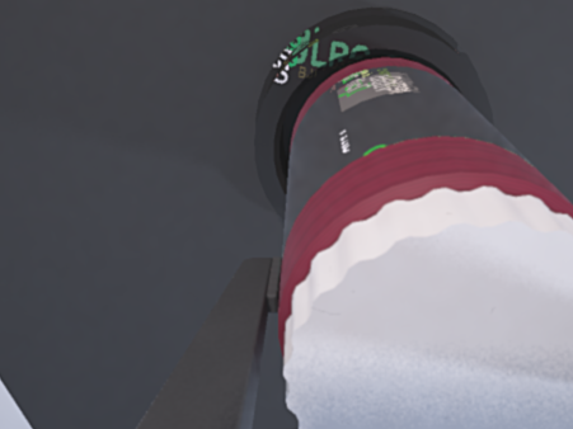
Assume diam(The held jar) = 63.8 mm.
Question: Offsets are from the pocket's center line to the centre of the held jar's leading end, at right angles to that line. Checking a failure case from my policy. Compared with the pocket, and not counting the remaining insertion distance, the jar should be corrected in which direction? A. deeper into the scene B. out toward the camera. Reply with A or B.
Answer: A
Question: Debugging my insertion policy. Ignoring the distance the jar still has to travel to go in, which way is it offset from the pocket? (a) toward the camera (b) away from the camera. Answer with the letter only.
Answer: a
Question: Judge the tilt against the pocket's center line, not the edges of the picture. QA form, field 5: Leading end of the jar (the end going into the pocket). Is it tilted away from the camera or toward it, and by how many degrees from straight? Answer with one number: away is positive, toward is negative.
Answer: 2°
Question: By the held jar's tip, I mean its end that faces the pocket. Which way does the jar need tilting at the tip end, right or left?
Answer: Right
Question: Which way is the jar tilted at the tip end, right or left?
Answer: Left
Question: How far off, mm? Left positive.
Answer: -2.7 mm
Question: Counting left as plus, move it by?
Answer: 2.7 mm
